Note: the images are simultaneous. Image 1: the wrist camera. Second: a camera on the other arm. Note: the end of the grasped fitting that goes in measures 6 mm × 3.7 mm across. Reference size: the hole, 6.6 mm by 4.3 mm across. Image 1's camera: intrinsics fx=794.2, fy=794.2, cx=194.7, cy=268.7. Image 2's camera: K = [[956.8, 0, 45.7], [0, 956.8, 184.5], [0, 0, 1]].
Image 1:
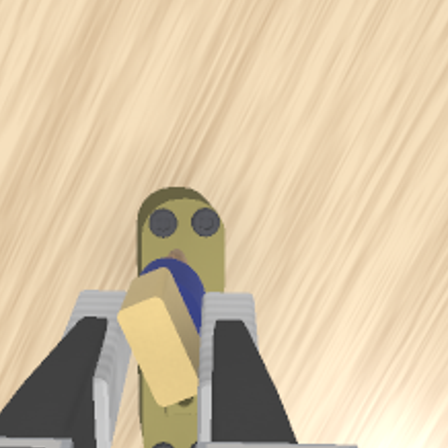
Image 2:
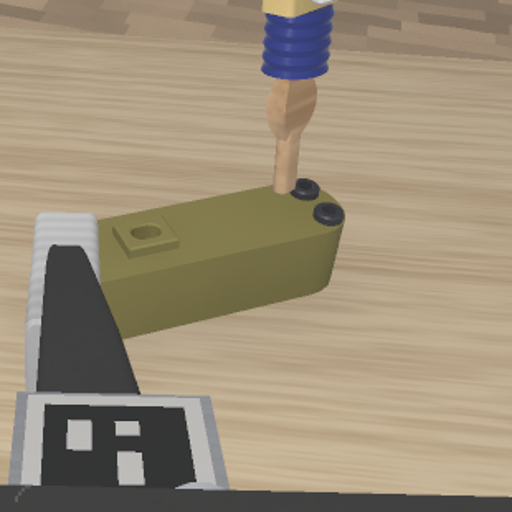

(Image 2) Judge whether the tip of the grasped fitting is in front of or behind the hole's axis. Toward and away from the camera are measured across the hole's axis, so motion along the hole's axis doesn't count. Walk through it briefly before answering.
Image 2: tip at (284, 188), hole at (146, 231)
Image 1: tip at (178, 260), hole at (184, 393)
Let g be the gap along the axis, d the offset away from image 2's camera, and s the offset to the right in image 2
s ≈ 28.1 mm
In image 2 it looks 12.5 mm out along the axis: 0.8 g + 0.6 d - 0.05 s = 12.5
In image 1 it looks -29.5 mm out along the axis: 0.42 g - 0.67 d - 0.61 s = -29.5
Solving: g = 2.4 mm, d = 20.0 mm
Answer: behind

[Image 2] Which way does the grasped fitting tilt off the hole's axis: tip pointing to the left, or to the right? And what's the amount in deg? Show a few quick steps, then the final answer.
Tip at (284, 188)
30 mm back along its center line: (295, 61)
If it were straight, that would be at (307, 70)
The difference has a component of 11.7 px to the left
At about 4.93 px/mm, that's 11.7 / 4.93 = 2.4 mm
Its back end leans asin(2.4 / 30) = 5° that way, so its tip points to the right
Answer: right, 5°

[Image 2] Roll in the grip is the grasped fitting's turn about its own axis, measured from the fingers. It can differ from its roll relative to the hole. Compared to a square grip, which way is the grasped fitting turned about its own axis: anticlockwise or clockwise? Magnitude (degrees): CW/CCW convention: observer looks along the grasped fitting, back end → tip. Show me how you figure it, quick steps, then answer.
Across its tip, its midline runs from (277, 186) to (291, 191)
Square in the fingers, that would run from (279, 185) to (288, 192)
So it's rolled about 24° anticlockwise
Answer: anticlockwise, 24°

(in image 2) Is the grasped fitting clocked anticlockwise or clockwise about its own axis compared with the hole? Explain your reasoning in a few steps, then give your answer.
Across its tip, its midline runs from (277, 186) to (291, 191)
Matched to the hole, that would run from (279, 185) to (288, 192)
So it's rolled about 24° anticlockwise
Answer: anticlockwise

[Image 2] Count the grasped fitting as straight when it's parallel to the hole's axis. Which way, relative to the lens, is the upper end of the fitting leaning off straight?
Away from the lens

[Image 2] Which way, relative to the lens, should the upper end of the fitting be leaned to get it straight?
Toward the lens

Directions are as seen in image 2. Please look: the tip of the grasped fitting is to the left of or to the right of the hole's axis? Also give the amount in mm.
right, 28.1 mm
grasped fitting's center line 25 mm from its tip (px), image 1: (172, 290)
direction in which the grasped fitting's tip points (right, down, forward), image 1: [0.03, -0.25, 0.97]
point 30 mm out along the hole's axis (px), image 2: (157, 110)
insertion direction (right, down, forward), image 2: [-0.02, 0.82, 0.57]
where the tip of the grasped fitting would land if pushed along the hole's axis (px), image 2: (282, 197)
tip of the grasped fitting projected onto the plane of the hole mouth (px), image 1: (177, 258)
